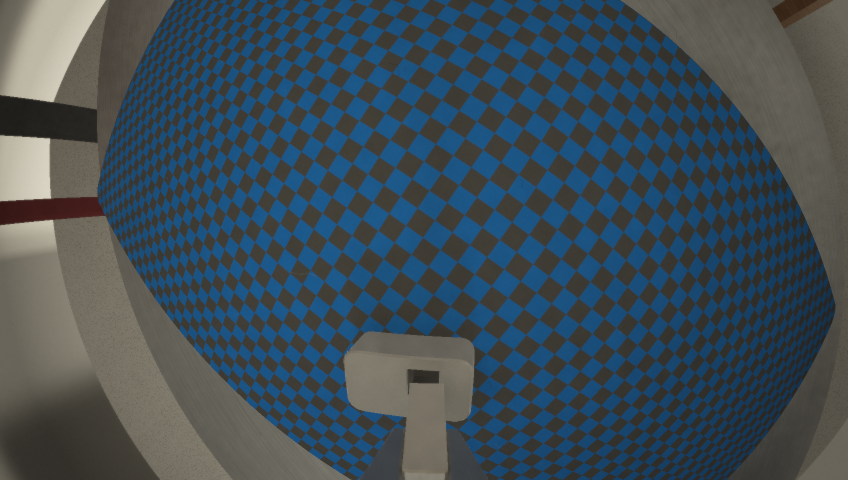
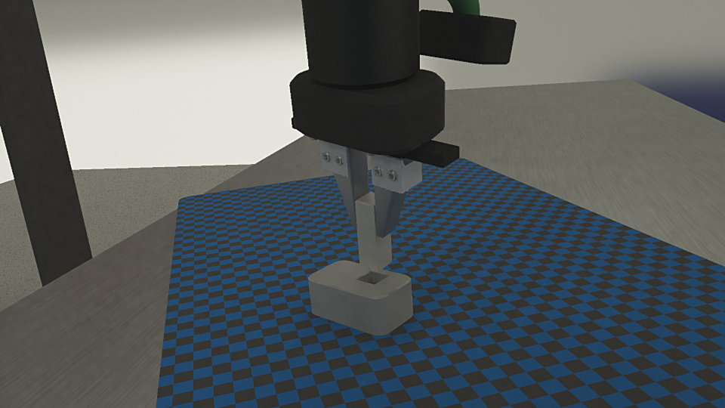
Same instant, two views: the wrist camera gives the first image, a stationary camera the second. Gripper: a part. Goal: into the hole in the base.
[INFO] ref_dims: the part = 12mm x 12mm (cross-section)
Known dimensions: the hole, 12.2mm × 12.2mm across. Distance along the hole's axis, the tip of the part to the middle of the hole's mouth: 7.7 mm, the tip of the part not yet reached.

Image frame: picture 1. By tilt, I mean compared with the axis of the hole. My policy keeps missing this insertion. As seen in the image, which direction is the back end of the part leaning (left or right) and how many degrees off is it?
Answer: Right, 10 degrees
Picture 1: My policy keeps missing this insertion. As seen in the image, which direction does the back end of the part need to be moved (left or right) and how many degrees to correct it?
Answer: Left, 10 degrees
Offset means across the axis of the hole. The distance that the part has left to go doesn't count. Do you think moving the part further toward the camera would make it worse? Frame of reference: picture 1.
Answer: Yes
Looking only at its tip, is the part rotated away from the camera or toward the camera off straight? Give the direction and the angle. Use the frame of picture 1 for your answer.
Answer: Toward the camera, 6°
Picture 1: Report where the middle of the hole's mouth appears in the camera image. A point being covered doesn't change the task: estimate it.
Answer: [422, 383]
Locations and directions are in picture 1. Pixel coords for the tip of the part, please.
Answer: [426, 394]
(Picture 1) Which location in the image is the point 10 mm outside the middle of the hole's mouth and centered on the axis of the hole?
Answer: [418, 398]
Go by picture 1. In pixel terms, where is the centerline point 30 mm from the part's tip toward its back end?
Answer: [425, 459]
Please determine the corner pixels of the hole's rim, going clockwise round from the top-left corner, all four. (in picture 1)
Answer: [407, 369], [438, 371], [438, 397], [407, 394]
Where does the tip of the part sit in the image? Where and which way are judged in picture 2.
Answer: [375, 264]
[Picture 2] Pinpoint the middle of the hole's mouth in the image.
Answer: [372, 277]
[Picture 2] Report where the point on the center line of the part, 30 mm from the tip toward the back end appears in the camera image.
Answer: [373, 213]
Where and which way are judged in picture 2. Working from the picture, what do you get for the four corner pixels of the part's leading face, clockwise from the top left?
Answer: [361, 265], [374, 256], [390, 262], [377, 272]
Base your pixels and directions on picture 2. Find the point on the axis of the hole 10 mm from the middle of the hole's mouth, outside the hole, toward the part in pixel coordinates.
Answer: [371, 259]
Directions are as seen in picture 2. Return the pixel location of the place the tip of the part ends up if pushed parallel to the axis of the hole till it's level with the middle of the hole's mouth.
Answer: [377, 277]
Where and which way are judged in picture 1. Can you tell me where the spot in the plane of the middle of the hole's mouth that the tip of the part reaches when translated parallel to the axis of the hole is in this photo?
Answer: [429, 383]
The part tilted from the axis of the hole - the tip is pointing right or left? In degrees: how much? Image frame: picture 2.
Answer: left, 1°
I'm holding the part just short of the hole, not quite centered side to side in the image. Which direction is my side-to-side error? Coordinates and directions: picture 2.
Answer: Rightward.
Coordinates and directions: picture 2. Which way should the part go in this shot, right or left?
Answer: It should go left.
